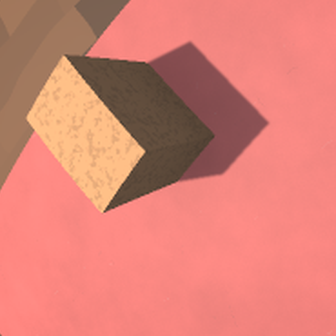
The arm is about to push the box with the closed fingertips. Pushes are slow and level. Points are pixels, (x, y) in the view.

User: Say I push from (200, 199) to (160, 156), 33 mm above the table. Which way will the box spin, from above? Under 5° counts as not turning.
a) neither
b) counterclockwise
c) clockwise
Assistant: a
